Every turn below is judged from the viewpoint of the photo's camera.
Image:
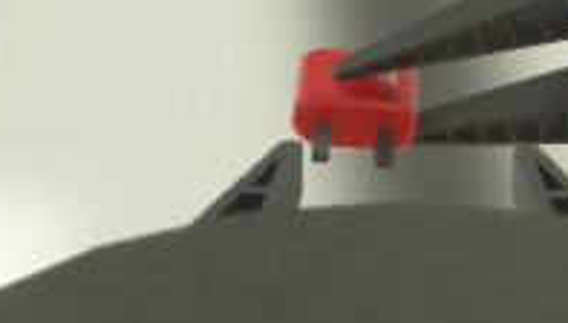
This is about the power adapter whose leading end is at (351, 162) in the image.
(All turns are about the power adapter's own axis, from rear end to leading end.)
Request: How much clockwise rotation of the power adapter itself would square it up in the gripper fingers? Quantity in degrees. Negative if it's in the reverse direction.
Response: -24
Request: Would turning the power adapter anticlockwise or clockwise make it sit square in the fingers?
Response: anticlockwise
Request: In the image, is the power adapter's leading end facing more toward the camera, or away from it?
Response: toward
